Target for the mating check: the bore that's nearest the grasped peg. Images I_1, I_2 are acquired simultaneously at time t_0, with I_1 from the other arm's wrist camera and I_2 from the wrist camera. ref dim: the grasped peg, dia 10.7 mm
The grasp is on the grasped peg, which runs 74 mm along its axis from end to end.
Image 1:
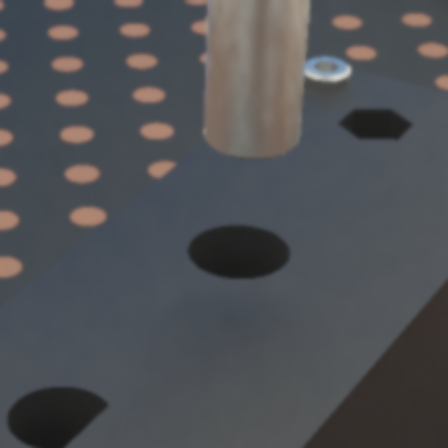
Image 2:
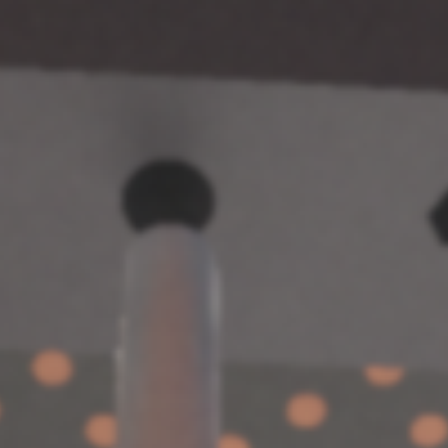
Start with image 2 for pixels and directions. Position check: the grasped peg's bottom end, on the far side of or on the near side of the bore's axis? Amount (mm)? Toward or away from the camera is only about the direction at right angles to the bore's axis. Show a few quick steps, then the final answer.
Image 2: leading end at [171, 262], bore at [168, 201]
Image 1: leading end at [251, 139], bore at [238, 251]
Let g be the gap along the axis, d the offset away from image 2's camera, and s the offset to the right in image 2
s ≈ 0.5 mm
In image 2 it looks 7.2 mm out along the axis: 0.46 g + 0.89 d = 7.2
In image 1 it looks 12.3 mm out along the axis: 0.86 g - 0.22 d + 0.47 s = 12.3
Solving: g = 14.2 mm, d = 0.7 mm
Final answer: 0.7 mm to the far side
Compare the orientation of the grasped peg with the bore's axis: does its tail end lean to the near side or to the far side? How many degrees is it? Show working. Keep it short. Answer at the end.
Leading end at [171, 262]
30 mm back along its center line: [167, 405]
If it were straight, that would be at [167, 405]
The difference has a component of 0.0 px to the near side
At about 7.93 px/mm, that's 0.0 / 7.93 = 0.0 mm
Its tail end leans asin(0.0 / 30) = 0° that way
Final answer: 0°
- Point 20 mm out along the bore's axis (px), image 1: [246, 92]
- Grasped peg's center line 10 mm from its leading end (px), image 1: [255, 54]
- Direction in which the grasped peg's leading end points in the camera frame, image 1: [-0.01, 0.74, 0.67]
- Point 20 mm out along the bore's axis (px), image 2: [165, 281]
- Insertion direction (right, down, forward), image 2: [0.00, -0.48, 0.88]
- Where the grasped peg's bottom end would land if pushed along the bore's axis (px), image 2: [172, 206]
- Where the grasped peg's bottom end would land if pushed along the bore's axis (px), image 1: [246, 250]
